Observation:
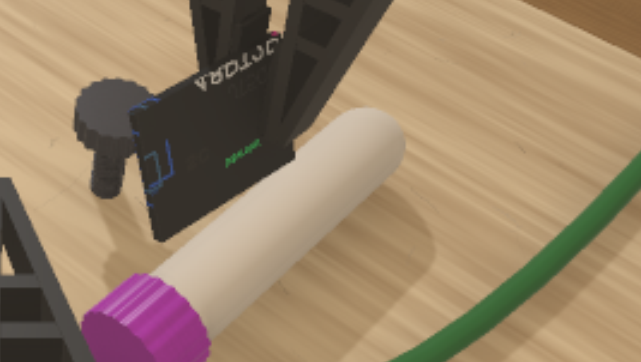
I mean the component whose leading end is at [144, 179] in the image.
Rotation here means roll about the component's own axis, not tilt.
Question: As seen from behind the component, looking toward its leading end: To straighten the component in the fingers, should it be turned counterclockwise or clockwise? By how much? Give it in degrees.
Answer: counterclockwise, 18°
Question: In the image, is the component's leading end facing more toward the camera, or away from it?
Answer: toward
